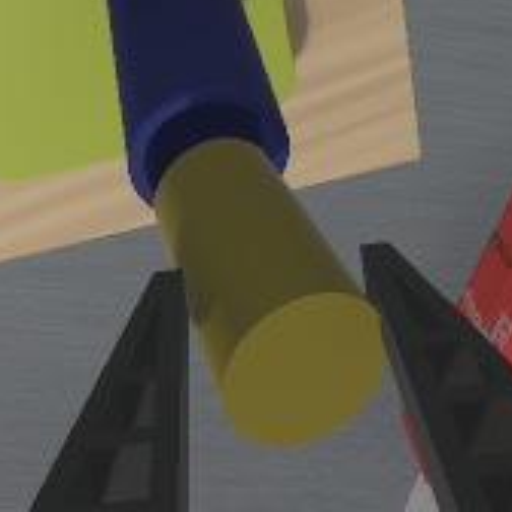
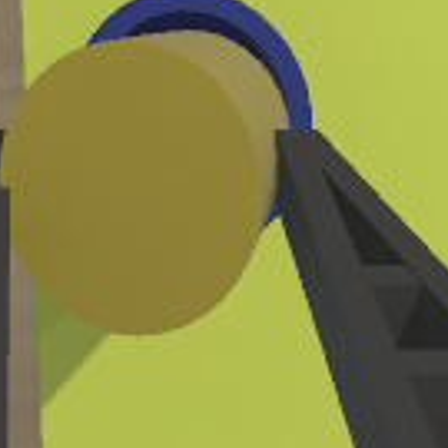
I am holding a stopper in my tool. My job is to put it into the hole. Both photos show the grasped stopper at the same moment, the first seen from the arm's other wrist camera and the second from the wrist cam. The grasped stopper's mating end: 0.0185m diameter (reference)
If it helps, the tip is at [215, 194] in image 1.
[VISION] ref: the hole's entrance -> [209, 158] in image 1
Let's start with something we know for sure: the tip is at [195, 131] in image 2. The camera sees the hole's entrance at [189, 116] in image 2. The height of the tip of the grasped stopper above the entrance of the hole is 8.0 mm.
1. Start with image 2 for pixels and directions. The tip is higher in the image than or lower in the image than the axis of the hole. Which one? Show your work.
Tip at [195, 131], hole at [189, 116]
Gap along the axis ≈ 8.0 mm
Pushed straight in, it lands at [194, 124]
Its miss has a component of 8.1 px toward the bottom of the picture
Scale that way ≈ 11.43 px/mm
Offset = 8.1 / 11.43 = 0.7 mm
=> lower
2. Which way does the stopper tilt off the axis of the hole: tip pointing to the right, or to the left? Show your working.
Tip at [195, 131]
30 mm back along its center line: [129, 182]
If it were straight, that would be at [198, 163]
The difference has a component of 69.6 px to the left
At about 13.73 px/mm, that's 69.6 / 13.73 = 5.1 mm
Its tail end leans asin(5.1 / 30) = 10° that way, so its tip points to the right
=> right
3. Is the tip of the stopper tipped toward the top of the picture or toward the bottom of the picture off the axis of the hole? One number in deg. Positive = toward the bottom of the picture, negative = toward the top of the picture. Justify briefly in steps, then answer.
Tip at [195, 131]
30 mm back along its center line: [129, 182]
If it were straight, that would be at [198, 163]
The difference has a component of 20.2 px toward the bottom of the picture
At about 15.12 px/mm, that's 20.2 / 15.12 = 1.3 mm
Its tail end leans asin(1.3 / 30) = 2° that way, so its tip points toward the top of the picture
=> -2
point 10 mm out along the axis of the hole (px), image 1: [221, 208]
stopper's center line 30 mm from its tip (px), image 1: [304, 365]
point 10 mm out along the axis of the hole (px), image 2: [189, 124]
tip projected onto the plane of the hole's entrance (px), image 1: [206, 154]
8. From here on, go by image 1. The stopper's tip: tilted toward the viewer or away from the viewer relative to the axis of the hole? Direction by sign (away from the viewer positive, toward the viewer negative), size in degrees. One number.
2
